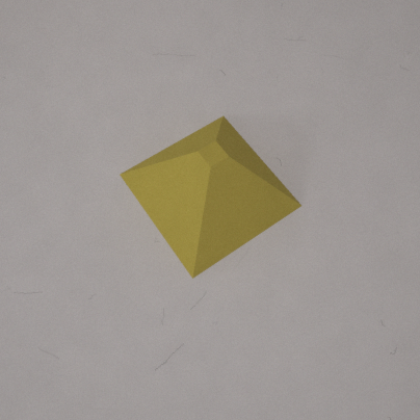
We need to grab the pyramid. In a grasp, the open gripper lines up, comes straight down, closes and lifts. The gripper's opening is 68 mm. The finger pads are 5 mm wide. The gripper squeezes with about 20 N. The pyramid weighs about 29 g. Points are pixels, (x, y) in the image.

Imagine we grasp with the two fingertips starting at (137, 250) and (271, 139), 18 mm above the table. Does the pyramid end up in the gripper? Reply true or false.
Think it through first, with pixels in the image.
Way in: clear.
The fingers overlap it by 10 mm from their tips.
They meet a corner or a slope.
That's too steep for friction to hold.
Answer: false
